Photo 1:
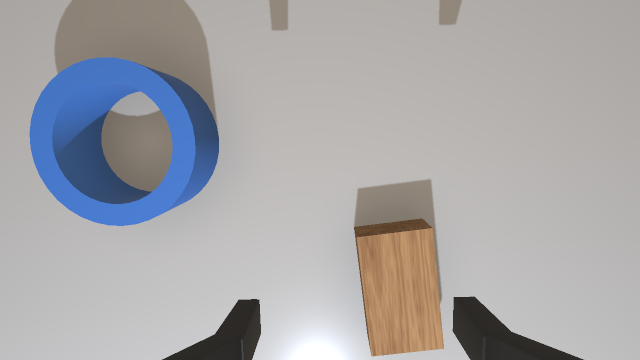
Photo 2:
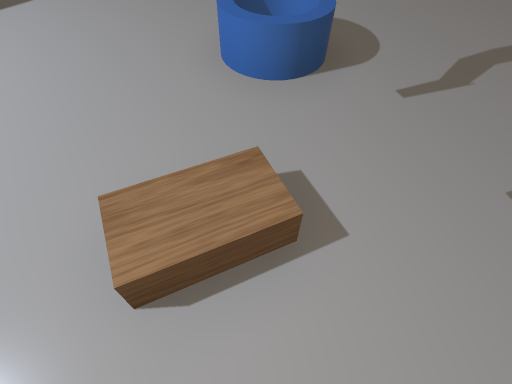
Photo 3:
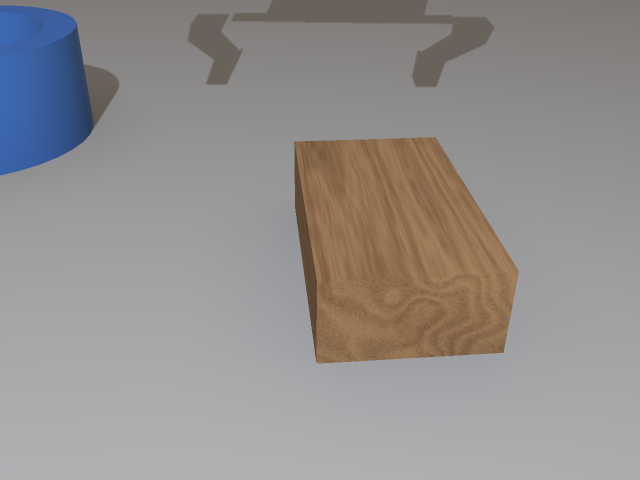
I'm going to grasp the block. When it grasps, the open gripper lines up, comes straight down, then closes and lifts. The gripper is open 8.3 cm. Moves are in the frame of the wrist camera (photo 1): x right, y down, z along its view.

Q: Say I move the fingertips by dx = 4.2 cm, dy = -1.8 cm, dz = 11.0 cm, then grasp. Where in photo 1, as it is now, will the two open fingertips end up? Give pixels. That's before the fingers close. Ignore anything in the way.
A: (341, 235) and (453, 233)

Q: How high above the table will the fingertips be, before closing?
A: 1.0 cm

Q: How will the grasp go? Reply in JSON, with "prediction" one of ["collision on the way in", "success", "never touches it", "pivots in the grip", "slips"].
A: {"prediction": "success"}

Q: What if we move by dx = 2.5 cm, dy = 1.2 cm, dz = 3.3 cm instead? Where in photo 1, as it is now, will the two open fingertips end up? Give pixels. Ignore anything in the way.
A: (318, 314) and (477, 312)

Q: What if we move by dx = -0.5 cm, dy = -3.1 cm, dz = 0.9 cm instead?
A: (253, 241) and (435, 238)
